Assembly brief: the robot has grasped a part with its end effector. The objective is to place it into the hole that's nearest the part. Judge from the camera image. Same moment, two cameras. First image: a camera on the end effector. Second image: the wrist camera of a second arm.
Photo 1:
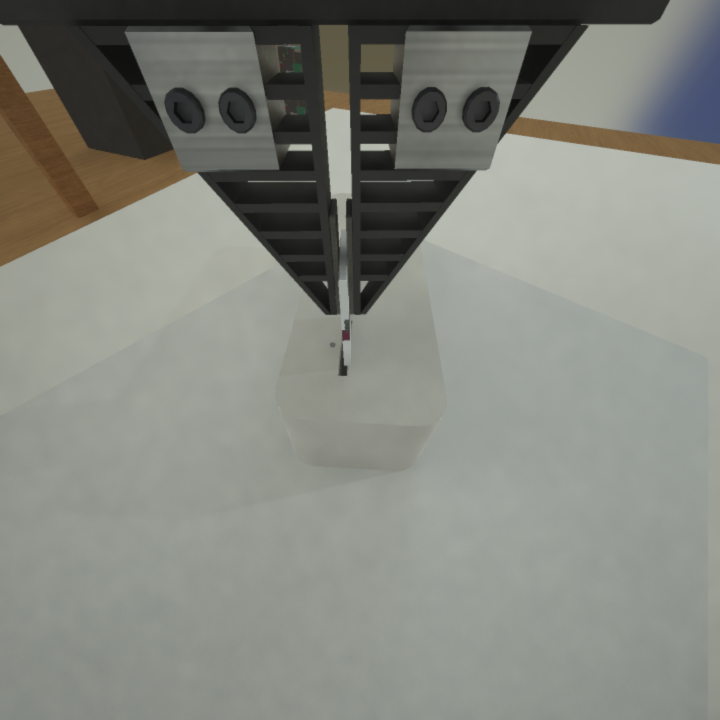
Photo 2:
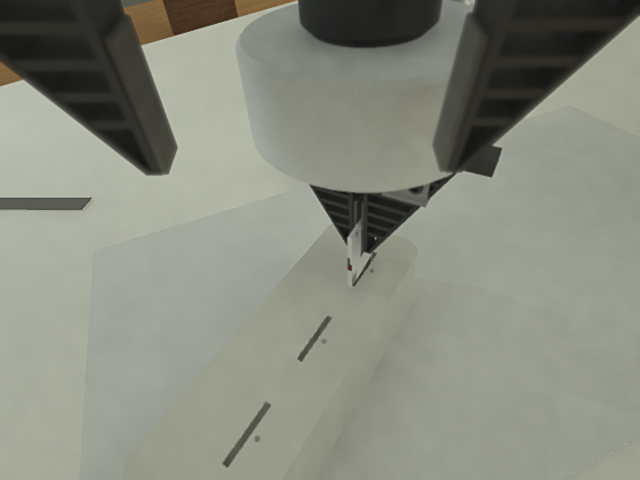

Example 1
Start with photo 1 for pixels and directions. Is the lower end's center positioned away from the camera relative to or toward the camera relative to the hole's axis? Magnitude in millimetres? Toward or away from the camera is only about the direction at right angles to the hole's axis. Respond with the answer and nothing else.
Away, 3 mm
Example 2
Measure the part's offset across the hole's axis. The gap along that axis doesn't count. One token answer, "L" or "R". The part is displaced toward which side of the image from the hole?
R
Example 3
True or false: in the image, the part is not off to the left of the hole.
True
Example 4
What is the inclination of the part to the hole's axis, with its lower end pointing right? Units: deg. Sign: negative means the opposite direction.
3
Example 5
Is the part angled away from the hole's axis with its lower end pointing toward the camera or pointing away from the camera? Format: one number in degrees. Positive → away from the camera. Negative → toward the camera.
0
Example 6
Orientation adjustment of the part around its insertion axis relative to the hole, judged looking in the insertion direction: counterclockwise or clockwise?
clockwise
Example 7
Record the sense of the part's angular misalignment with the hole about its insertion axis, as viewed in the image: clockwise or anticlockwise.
anticlockwise
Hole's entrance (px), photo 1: (345, 346)
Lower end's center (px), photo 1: (347, 338)
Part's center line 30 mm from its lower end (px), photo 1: (343, 259)
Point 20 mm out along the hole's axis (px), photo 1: (345, 299)
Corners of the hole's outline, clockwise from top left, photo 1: (344, 320), (351, 321), (346, 375), (338, 375)
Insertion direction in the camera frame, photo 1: [-0.05, 0.62, 0.78]
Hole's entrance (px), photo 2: (363, 267)
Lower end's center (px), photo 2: (360, 269)
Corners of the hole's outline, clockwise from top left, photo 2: (372, 251), (377, 252), (354, 285), (349, 283)
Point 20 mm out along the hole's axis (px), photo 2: (363, 238)
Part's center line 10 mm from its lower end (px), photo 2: (360, 255)
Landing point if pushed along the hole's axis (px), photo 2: (360, 271)
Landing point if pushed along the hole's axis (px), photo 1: (347, 340)
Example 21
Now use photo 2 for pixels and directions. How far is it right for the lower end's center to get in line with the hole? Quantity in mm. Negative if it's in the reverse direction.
2
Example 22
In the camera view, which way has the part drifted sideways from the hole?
To the left
